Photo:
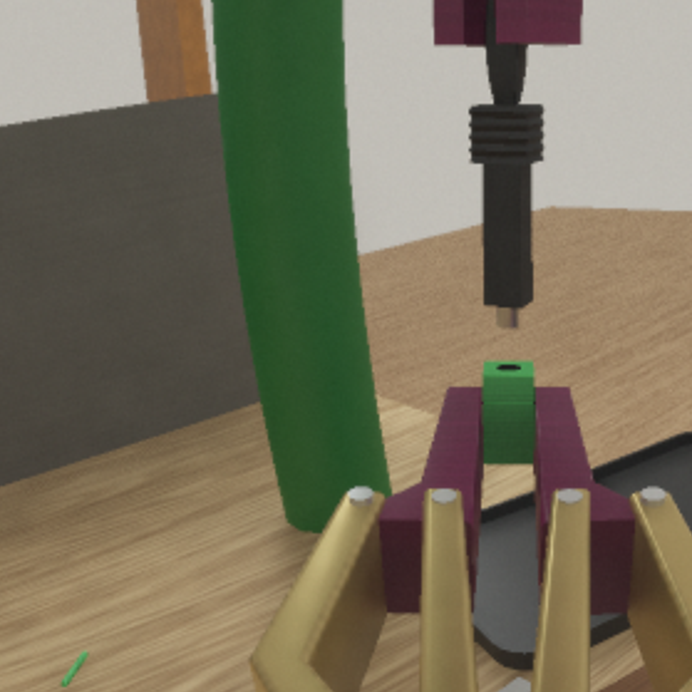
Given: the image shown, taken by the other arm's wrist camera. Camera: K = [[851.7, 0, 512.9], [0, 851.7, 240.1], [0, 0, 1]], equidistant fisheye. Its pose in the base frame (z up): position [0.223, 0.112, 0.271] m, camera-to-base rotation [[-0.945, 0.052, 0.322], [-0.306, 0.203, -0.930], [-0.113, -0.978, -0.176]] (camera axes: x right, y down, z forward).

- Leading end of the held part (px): [508, 326]
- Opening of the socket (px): [508, 367]
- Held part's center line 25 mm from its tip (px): [507, 221]
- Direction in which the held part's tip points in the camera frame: [0.01, 0.98, 0.19]
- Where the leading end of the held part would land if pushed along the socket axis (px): [508, 370]
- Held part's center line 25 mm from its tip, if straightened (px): [508, 221]
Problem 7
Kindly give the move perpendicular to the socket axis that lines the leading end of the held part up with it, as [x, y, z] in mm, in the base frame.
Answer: [0.6, -1.8, 0.0]
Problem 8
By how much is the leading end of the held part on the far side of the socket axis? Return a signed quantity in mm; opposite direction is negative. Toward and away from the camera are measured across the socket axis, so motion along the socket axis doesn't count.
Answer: -1.9
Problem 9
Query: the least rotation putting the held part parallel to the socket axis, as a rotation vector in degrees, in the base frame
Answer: [0, 0, 0]
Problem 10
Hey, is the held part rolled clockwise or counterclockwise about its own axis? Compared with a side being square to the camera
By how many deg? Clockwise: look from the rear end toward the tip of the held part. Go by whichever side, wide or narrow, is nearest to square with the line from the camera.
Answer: Can't tell exactly from this view: somewhere between 49 degrees clockwise and 3 degrees counterclockwise. A closer look or another angle would help.
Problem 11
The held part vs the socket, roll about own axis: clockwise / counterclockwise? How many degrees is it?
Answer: Can't tell exactly from this view: probably between 49 degrees clockwise and 3 degrees counterclockwise. A closer look or another angle would help.
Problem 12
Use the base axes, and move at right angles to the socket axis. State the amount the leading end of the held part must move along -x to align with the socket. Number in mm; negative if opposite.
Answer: -0.6
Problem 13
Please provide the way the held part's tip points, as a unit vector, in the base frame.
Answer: [0.11, 0.02, -0.99]
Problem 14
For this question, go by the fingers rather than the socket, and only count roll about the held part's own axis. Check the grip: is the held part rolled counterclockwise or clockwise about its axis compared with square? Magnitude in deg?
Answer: Can't tell exactly from this view: somewhere between 18 degrees clockwise and 34 degrees counterclockwise. I'd look again from closer, or from another side.
